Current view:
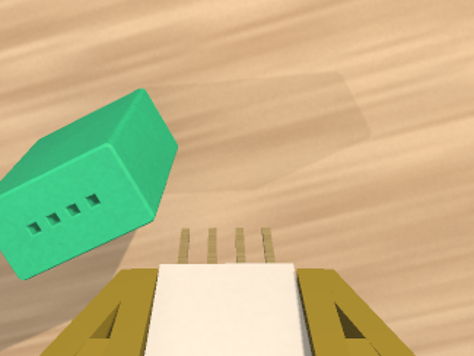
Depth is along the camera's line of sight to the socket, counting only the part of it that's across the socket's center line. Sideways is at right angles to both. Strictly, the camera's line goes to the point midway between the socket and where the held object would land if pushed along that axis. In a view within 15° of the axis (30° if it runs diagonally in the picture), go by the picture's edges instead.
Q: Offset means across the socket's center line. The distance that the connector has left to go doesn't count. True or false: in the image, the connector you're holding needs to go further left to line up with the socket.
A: True
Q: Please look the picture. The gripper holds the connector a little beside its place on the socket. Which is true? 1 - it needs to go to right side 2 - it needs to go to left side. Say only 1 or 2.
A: 2
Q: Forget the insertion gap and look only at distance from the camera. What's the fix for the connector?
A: Move it away from the camera.
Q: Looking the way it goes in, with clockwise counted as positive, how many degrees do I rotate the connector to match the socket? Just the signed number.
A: -28
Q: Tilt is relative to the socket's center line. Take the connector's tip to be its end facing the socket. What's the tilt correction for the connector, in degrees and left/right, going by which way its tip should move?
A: 4° right
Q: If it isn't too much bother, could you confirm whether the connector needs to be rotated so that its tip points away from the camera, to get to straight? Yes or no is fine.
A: No
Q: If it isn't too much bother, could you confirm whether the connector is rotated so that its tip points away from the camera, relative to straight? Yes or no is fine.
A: Yes
